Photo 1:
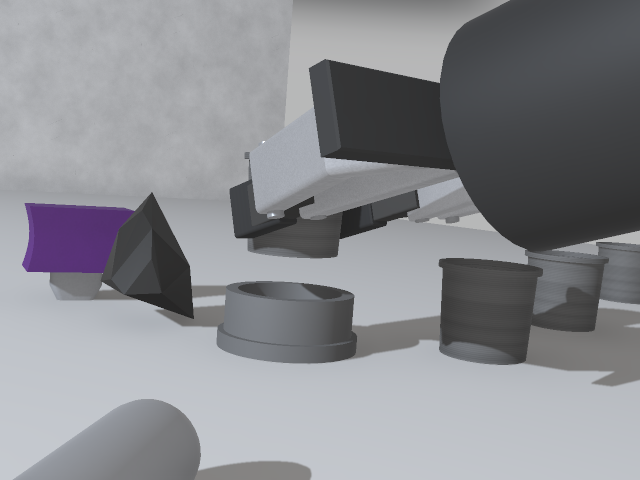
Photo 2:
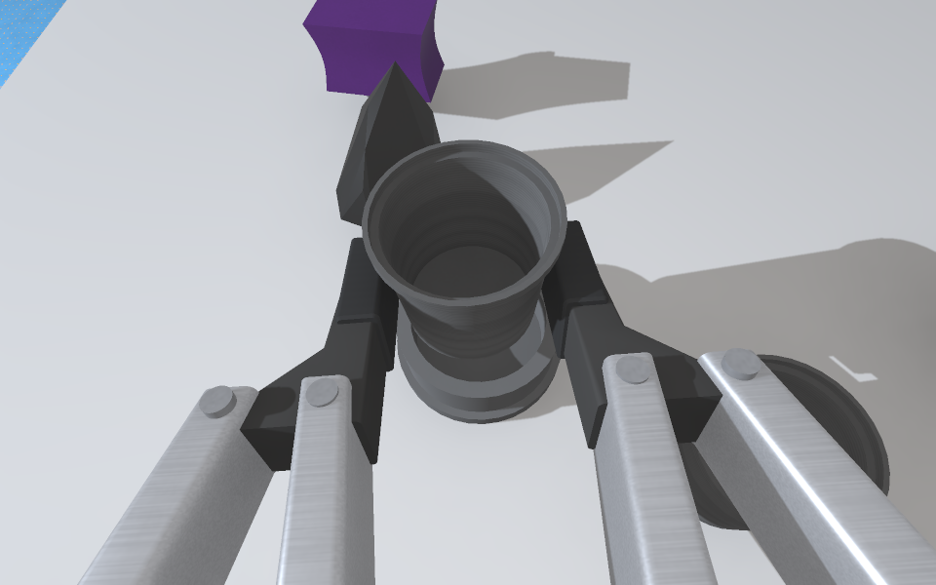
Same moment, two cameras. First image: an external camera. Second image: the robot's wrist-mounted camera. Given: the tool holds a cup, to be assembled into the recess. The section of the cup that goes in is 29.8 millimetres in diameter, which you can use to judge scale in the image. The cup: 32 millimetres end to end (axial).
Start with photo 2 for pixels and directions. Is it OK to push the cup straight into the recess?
Yes. It's lined up and straight, so push it straight in.
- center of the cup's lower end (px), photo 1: (292, 252)
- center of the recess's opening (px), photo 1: (290, 290)
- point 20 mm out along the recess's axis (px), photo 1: (294, 231)
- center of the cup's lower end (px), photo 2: (470, 298)
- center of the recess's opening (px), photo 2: (477, 316)
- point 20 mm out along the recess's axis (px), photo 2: (476, 277)
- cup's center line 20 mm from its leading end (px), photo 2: (466, 251)
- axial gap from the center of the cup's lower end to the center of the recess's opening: 13.0 mm
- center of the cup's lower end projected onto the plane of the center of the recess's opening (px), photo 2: (472, 321)
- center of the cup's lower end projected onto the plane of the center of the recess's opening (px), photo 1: (289, 291)

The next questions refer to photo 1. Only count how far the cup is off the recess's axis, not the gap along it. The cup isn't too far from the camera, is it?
No, it isn't.

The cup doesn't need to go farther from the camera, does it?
Yes, it does.
